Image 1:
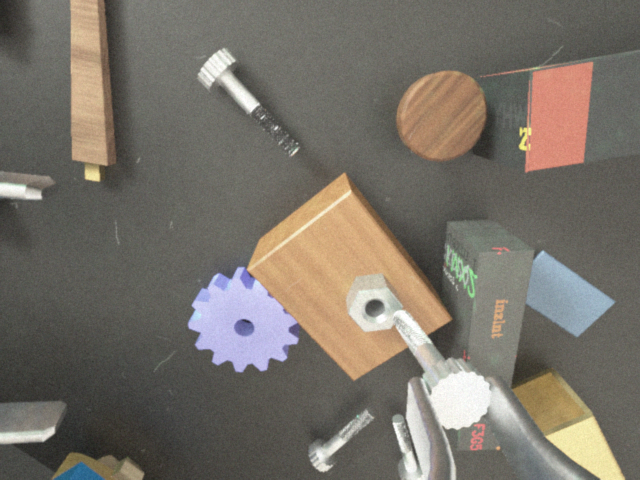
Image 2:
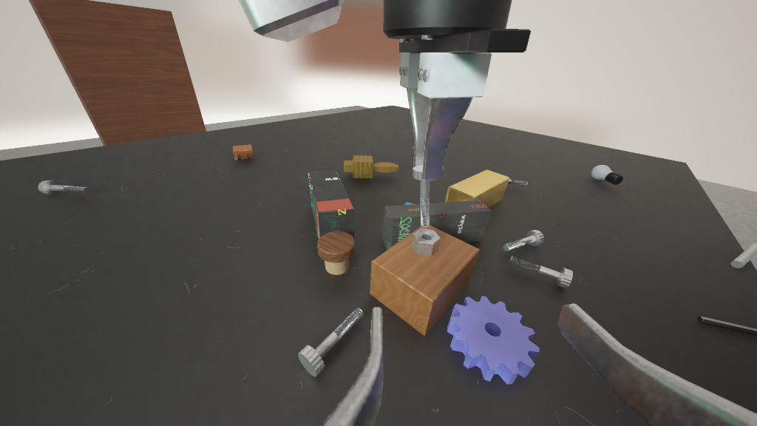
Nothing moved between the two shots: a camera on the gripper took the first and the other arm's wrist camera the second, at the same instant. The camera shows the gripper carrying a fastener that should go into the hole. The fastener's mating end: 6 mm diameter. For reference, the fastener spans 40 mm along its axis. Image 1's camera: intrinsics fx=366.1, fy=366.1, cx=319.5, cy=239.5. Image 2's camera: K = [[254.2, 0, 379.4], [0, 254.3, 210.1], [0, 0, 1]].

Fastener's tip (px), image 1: (401, 318)
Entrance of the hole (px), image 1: (375, 310)
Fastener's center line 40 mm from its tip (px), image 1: (459, 399)
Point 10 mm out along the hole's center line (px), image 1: (380, 328)
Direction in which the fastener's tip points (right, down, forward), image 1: [-0.10, -0.24, 0.97]
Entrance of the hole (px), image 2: (426, 235)
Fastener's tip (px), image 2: (424, 225)
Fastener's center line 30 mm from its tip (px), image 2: (424, 184)
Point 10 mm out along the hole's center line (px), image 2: (429, 223)
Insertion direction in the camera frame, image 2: [-0.06, 0.85, 0.52]
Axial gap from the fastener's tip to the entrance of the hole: 3.1 mm
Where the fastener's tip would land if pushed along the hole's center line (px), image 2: (424, 228)
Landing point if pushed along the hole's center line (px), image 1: (399, 312)
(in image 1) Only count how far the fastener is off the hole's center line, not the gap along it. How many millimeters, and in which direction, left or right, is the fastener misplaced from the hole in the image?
7.2 mm, right
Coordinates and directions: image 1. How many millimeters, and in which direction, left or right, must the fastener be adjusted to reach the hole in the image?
7.2 mm, left
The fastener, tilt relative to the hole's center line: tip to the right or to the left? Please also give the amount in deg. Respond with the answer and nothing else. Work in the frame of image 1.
Left, 8°
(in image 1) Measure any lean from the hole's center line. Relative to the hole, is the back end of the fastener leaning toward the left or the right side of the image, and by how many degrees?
Toward the right side, 8 degrees
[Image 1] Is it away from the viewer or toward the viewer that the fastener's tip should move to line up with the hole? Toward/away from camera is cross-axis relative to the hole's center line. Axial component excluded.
Toward
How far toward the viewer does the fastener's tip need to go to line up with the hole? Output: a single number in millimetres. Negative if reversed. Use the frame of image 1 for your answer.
3.2
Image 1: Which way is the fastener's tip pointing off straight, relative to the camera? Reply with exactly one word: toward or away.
away
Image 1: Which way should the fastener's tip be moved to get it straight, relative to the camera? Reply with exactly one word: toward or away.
toward
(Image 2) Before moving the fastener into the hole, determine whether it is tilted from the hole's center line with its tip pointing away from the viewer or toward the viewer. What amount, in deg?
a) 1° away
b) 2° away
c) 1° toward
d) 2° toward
d
